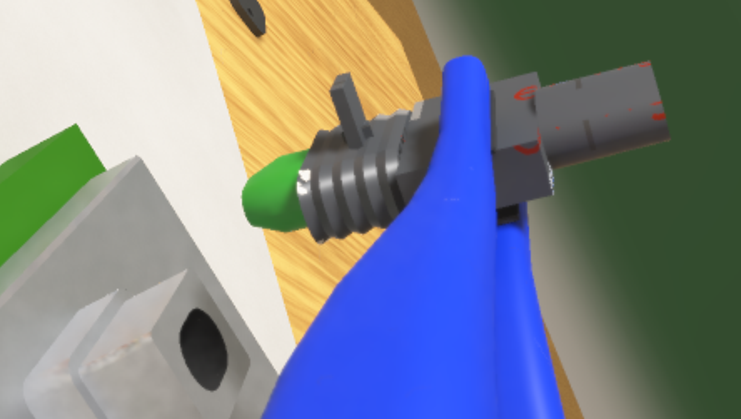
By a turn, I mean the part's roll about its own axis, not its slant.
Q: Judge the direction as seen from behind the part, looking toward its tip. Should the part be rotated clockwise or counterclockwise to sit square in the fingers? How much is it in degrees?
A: 9 degrees counterclockwise
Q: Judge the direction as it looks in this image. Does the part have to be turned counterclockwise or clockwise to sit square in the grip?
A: counterclockwise
